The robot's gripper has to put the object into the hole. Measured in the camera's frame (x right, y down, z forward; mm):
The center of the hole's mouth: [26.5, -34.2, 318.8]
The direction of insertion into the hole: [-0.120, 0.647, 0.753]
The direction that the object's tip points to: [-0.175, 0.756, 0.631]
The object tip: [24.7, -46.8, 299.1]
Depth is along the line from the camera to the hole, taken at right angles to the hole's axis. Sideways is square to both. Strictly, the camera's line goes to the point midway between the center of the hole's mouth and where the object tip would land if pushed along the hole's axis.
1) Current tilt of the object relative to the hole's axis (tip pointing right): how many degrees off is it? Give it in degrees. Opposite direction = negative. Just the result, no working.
-1.2
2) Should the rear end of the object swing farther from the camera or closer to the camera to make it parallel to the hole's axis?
Closer
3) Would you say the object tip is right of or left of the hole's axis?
Left
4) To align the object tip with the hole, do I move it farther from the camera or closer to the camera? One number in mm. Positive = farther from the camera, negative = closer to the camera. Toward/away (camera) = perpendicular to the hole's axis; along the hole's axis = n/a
+4.1
